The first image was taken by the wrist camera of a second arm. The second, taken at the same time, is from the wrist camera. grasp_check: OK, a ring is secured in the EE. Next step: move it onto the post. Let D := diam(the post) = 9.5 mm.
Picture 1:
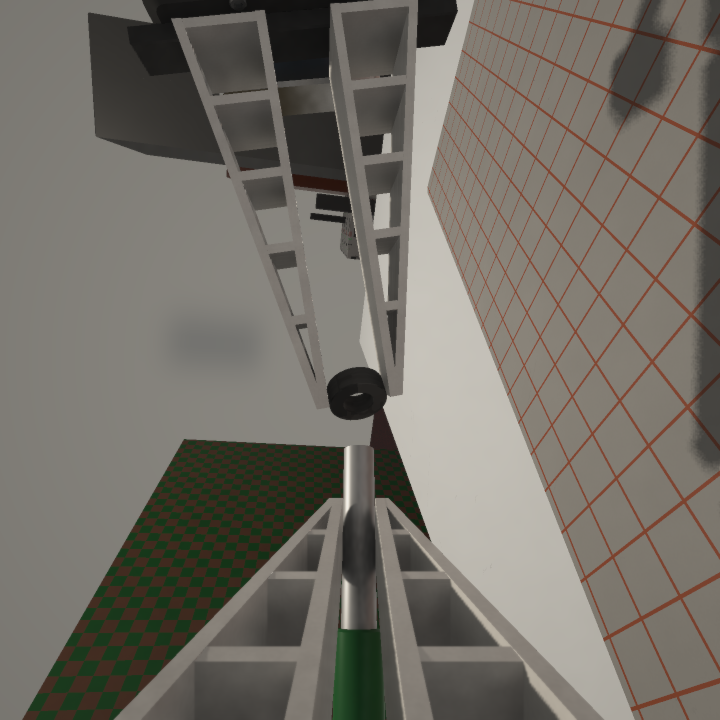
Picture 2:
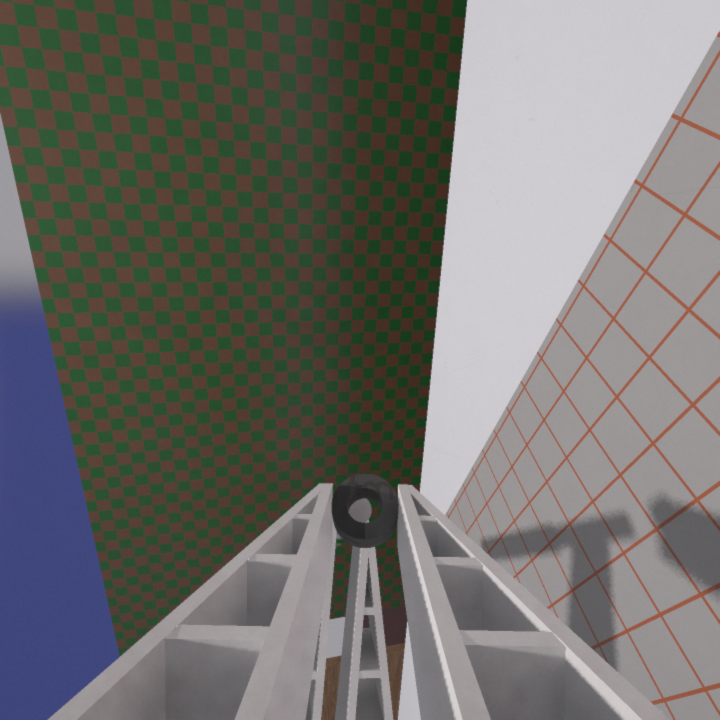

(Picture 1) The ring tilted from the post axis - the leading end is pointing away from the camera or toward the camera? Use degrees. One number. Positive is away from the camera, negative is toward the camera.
-14

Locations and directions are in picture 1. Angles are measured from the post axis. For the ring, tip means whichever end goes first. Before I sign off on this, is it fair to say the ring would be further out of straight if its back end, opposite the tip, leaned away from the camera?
Yes

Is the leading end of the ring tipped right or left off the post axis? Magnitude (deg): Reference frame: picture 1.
right, 11 deg

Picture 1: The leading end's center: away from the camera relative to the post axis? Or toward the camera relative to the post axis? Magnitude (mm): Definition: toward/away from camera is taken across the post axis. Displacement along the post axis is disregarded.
toward, 3.7 mm
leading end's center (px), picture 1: (358, 402)
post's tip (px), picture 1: (358, 449)
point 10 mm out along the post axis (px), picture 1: (358, 420)
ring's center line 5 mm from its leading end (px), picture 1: (355, 391)
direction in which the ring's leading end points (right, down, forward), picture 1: [0.19, 0.71, -0.68]
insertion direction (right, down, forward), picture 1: [0.00, 0.87, -0.49]
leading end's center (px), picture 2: (365, 515)
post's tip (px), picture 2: (357, 509)
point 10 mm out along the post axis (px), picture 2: (362, 504)
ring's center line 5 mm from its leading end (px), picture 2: (365, 508)
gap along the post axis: 14.5 mm
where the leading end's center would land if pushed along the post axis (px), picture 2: (357, 521)
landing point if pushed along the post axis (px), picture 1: (358, 445)

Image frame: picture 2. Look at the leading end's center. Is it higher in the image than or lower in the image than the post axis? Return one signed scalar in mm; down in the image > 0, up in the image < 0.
3.7

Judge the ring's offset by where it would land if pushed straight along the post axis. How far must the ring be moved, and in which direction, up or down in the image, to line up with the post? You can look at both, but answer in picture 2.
3.7 mm up
